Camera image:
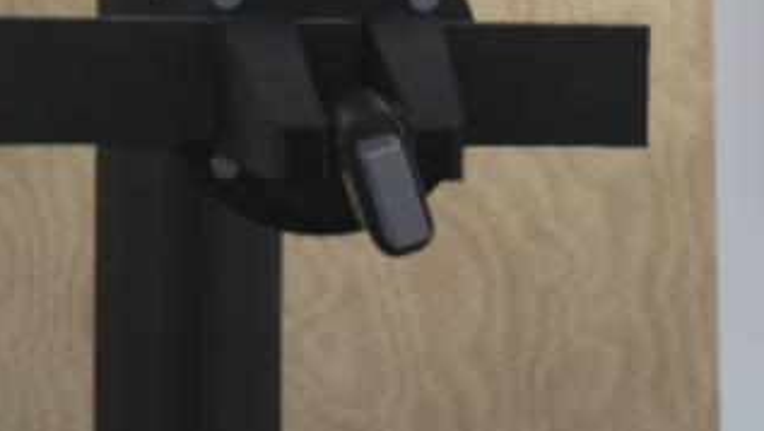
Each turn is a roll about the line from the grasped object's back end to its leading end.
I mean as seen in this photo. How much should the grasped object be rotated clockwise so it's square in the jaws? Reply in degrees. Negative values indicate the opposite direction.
19

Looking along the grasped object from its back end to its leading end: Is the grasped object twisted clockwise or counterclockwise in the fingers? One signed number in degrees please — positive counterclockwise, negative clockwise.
-19
